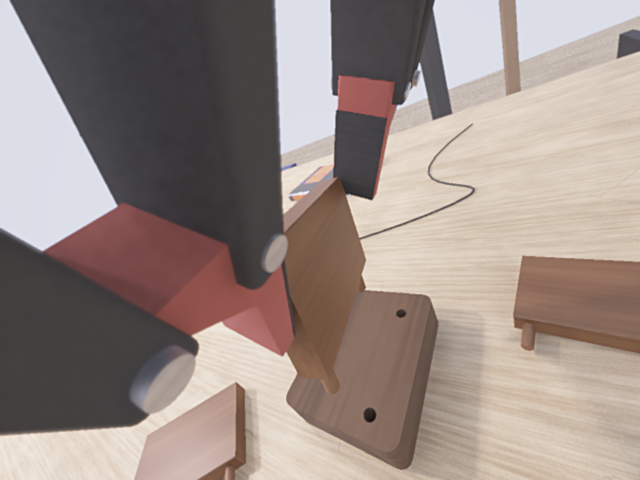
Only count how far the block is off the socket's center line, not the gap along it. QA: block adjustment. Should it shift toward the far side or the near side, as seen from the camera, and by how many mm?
Far side, 2 mm

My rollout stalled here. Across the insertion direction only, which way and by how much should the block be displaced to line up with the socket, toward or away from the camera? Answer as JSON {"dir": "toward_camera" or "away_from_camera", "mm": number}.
{"dir": "away_from_camera", "mm": 2}

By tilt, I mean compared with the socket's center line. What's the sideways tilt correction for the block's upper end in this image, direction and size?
Left, 8°

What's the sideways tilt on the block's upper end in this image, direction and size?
Right, 8°

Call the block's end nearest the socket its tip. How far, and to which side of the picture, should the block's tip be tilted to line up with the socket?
8° to the right

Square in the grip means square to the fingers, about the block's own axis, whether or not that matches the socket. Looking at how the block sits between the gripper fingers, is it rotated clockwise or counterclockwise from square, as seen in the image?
Counterclockwise

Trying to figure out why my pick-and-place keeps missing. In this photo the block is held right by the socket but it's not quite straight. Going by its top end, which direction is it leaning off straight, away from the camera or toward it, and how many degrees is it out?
Away from the camera, 7°

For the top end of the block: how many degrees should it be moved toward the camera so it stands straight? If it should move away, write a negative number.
+7°

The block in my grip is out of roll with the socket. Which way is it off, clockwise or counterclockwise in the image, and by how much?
Counterclockwise, by 14°.

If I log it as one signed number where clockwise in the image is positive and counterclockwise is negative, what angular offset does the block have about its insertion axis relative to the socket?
-14°

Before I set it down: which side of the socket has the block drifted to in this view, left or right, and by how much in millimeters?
Left, 7 millimeters

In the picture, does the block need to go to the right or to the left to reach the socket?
It needs to go to the right.
